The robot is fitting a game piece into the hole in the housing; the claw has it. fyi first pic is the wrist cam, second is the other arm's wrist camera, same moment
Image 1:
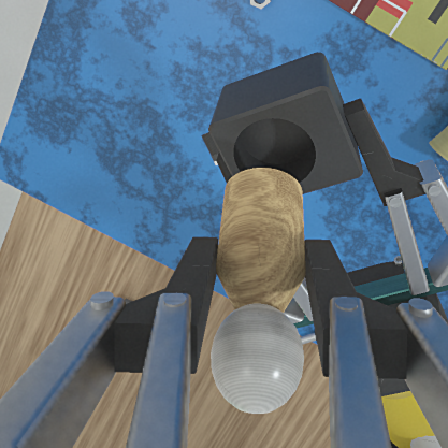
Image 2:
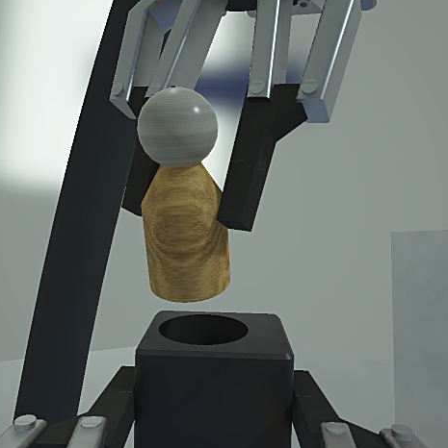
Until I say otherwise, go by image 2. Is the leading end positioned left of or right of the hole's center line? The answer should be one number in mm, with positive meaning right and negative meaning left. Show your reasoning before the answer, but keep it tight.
Leading end at [190, 282], hole at [203, 328]
Gap along the axis ≈ 15.4 mm
Pushed straight in, it lands at [189, 330]
Its miss has a component of 14.0 px left
Scale that way ≈ 3.13 px/mm
Offset = 14.0 / 3.13 = 4.5 mm
So: -4.5
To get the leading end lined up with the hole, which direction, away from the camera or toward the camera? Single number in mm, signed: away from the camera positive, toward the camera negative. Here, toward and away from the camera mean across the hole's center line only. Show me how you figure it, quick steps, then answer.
Image 2: leading end at [190, 282], hole at [203, 328]
Image 1: leading end at [263, 192], hole at [274, 154]
Let g be the gap along the axis, d the offset away from image 2's camera, and s the offset to the right in image 2
s ≈ -4.5 mm
In image 2 it looks 13.6 mm out along the axis: 0.94 g + 0.33 d + 0.01 s = 13.6
In image 1 it looks 12.2 mm out along the axis: 0.55 g - 0.72 d - 0.42 s = 12.2
Solving: g = 15.4 mm, d = -2.5 mm
So: 2.5
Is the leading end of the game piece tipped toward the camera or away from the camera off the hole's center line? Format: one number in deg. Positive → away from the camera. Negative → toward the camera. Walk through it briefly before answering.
If it were straight, the game piece would be seen about 77° from end-on
It's seen about 63° from end-on
Its tail end leans 77 - 63 = 14° toward the camera, so its leading end points away from the camera
So: 14
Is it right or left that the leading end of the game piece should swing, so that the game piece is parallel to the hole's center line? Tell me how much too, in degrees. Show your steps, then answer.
Leading end at [190, 282]
50 mm back along its center line: [177, 122]
If it were straight, that would be at [193, 122]
The difference has a component of 14.7 px left
At about 3.41 px/mm, that's 14.7 / 3.41 = 4.3 mm
Its tail end leans asin(4.3 / 50) = 5° that way, so its leading end points right
So: left, 5°
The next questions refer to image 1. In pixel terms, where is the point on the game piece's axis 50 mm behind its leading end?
[256, 364]
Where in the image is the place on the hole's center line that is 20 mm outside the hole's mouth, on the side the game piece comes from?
[271, 190]
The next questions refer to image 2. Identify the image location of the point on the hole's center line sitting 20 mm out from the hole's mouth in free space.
[205, 266]
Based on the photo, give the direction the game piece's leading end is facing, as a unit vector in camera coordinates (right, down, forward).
[0.05, 0.95, 0.29]
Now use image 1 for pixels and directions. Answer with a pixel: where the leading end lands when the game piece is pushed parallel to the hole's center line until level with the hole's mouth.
[266, 164]
